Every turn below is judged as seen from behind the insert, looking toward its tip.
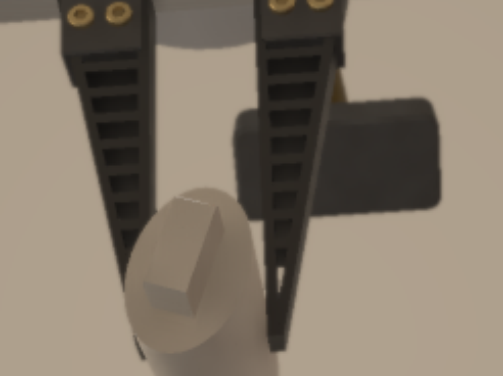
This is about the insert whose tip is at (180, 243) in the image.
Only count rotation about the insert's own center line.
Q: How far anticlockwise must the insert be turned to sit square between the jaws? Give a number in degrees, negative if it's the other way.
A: -19.6

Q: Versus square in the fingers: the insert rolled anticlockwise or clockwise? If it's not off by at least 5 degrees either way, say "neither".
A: anticlockwise
